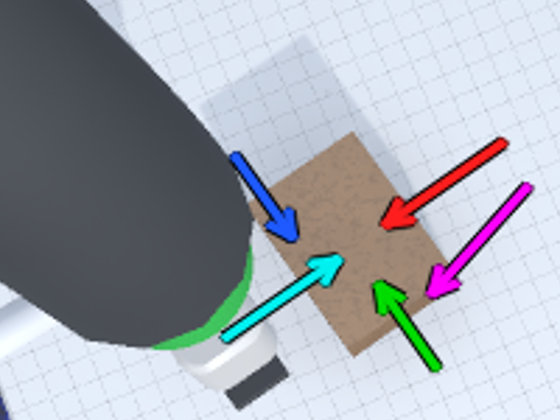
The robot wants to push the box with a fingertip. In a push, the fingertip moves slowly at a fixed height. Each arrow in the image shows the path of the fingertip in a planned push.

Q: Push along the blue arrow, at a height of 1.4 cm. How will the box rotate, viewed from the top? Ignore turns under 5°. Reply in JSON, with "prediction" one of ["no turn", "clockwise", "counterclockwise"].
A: {"prediction": "counterclockwise"}
